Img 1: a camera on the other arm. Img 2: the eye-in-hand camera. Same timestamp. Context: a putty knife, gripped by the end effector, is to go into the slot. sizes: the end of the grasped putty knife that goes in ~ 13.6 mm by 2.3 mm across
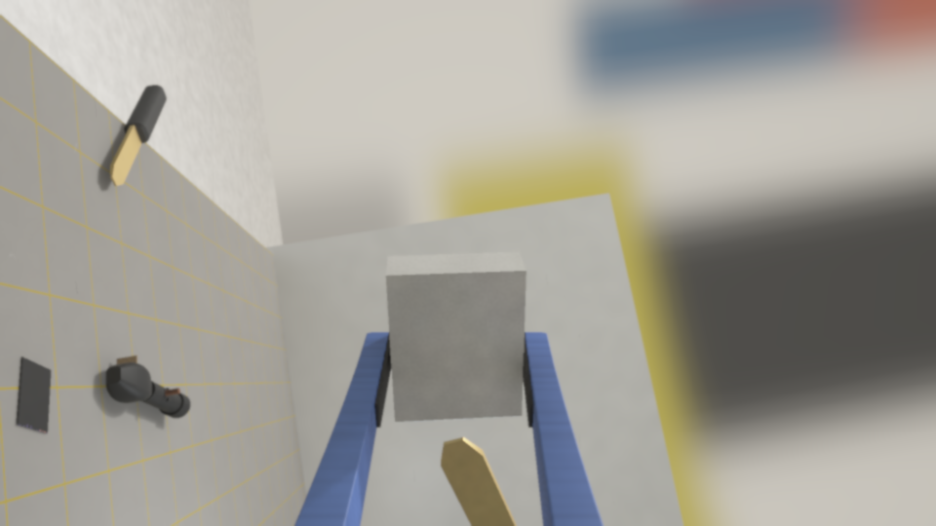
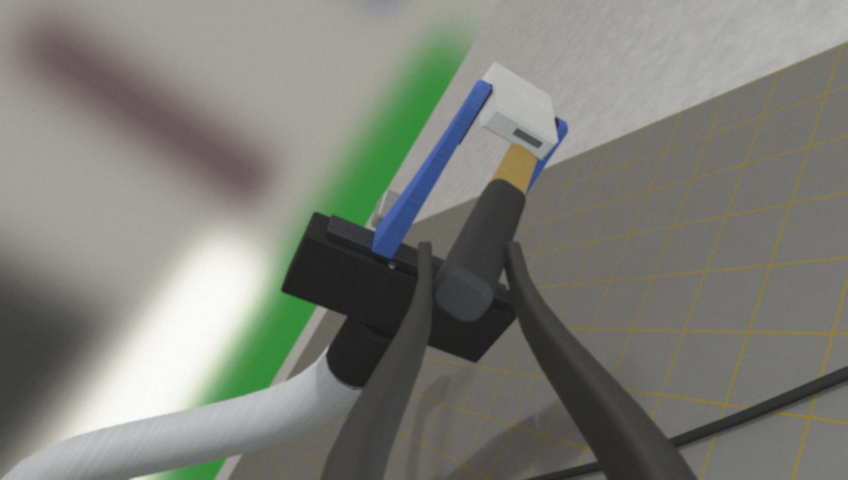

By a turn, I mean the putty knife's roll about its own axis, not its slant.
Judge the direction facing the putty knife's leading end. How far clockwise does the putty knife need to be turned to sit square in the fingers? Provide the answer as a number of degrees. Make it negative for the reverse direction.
29
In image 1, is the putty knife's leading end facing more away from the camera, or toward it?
Toward
